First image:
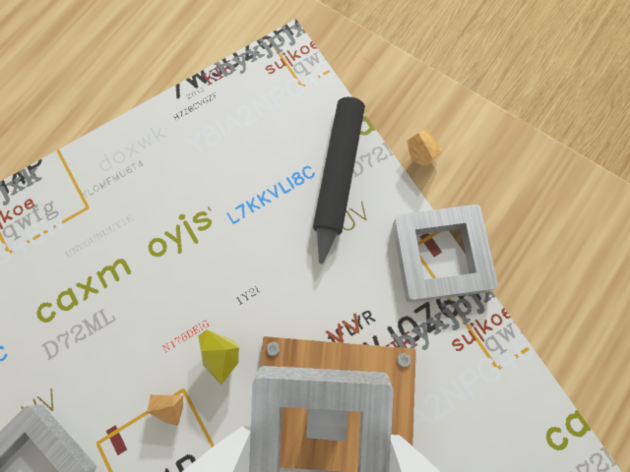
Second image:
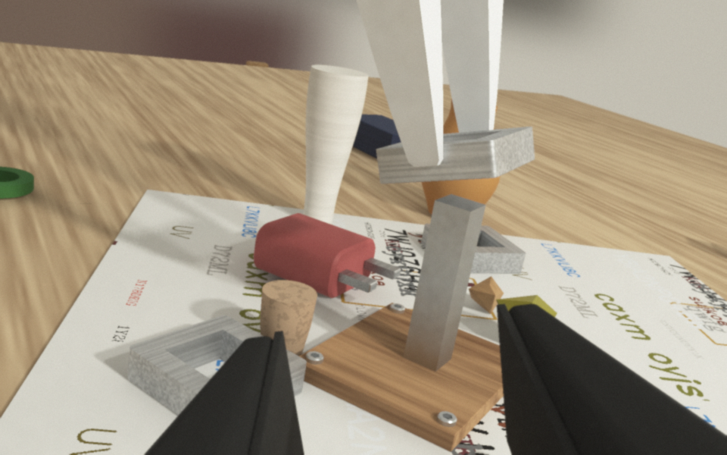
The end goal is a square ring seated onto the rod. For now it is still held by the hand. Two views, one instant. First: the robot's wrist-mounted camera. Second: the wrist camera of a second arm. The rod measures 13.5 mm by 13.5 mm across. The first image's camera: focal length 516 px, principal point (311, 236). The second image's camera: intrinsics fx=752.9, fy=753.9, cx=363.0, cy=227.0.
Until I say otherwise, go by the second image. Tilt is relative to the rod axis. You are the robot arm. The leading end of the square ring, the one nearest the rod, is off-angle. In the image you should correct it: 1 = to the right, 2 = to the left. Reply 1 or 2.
2

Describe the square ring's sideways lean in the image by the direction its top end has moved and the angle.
Left, 17.5°

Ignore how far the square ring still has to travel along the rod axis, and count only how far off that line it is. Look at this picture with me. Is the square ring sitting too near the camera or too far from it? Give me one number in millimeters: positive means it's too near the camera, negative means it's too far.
-3.2 mm

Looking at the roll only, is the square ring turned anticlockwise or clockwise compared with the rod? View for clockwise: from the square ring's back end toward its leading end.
Anticlockwise

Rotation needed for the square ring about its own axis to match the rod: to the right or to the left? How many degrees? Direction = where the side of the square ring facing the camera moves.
Left, 1.7°

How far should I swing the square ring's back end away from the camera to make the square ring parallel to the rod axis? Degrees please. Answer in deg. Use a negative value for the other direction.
-5.6
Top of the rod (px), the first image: (327, 418)
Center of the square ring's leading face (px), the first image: (320, 432)
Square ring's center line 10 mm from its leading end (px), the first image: (319, 447)
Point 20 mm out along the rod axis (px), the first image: (327, 424)
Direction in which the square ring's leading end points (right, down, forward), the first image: [0.04, -0.06, 1.00]
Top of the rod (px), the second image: (460, 202)
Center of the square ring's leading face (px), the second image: (459, 171)
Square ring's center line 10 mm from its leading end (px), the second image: (456, 142)
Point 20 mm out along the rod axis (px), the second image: (472, 146)
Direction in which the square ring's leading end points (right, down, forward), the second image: [0.12, 0.98, 0.18]
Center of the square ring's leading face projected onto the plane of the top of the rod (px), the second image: (453, 198)
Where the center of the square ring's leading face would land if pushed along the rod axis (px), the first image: (321, 429)

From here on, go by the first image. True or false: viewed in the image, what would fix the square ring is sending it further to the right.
True

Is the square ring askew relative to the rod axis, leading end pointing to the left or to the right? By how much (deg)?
Right, 0.2°
